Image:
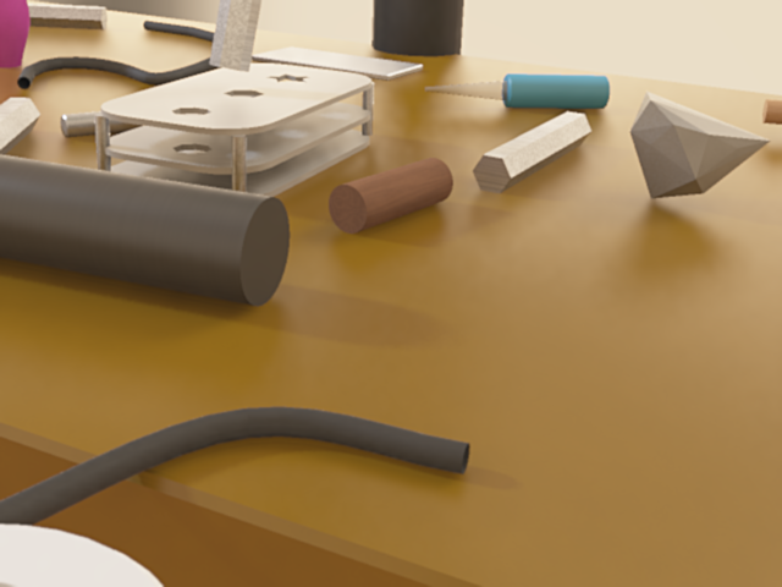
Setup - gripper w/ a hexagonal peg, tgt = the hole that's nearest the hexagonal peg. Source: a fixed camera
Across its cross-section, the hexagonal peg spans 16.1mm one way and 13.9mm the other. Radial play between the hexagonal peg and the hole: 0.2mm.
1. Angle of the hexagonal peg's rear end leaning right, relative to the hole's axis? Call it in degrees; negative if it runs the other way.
+11

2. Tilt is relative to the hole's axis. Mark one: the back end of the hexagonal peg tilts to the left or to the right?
right

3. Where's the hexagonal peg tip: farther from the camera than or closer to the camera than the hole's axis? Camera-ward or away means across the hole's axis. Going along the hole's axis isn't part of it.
farther

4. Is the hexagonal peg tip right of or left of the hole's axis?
left

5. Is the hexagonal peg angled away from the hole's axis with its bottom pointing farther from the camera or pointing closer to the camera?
closer

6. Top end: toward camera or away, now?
away
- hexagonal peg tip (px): (229, 68)
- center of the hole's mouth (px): (244, 93)
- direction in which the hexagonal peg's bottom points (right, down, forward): [-0.21, 0.95, 0.23]
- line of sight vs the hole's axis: 78 degrees
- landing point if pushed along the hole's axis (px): (229, 88)
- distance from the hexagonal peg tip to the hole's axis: 11.8 mm
